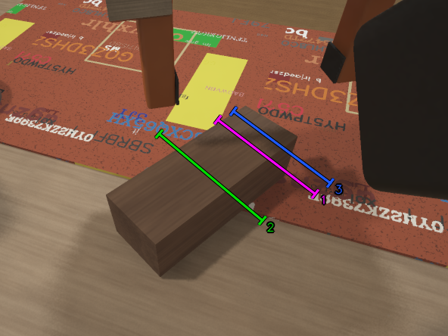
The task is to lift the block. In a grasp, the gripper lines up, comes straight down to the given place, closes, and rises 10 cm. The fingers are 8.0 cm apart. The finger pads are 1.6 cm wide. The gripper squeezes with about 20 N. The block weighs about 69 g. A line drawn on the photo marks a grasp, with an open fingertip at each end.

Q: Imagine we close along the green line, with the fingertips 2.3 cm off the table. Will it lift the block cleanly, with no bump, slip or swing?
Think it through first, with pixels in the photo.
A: Open fingertips: [159, 133] and [262, 220]
Way in: clear.
The fingers overlap it by 0.8 cm from their tips.
Width at the pads: 3.6 cm
Once gripped, the pads press on it head-on.
Weight: about 69 g
Center of mass: [206, 184], 0.1 cm horizontally from the middle of where it's gripped
The pads can hold that.
Answer: Yes
